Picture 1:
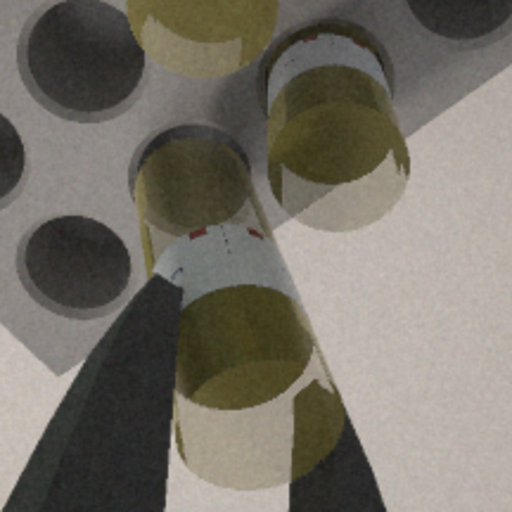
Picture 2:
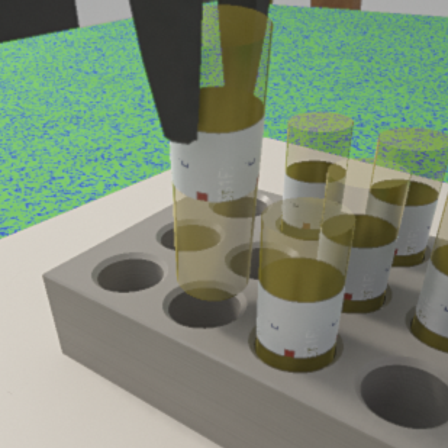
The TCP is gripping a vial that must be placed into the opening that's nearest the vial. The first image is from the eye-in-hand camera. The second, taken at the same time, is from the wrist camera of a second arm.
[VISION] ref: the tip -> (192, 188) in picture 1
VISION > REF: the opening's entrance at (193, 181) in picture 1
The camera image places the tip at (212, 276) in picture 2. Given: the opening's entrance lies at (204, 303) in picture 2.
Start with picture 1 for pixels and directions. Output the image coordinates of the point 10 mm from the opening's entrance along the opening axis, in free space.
(190, 200)

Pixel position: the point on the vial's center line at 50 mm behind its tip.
(228, 315)

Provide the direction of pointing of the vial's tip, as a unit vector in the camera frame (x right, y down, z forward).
[-0.18, -0.43, 0.89]

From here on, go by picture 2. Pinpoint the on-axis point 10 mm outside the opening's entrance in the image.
(203, 279)

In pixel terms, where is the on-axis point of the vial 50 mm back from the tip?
(215, 144)

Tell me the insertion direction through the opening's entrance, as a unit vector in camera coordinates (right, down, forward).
[0.04, 0.77, 0.63]

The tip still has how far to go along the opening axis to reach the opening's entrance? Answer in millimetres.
10.8 mm

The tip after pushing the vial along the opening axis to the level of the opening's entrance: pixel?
(213, 302)

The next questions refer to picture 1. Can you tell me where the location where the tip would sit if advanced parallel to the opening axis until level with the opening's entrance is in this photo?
(195, 168)

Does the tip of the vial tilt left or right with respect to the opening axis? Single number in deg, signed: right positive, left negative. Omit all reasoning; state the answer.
-11

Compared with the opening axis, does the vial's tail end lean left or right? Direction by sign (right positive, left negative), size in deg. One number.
11

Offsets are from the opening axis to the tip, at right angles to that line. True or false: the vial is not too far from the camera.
True

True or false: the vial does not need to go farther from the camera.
False
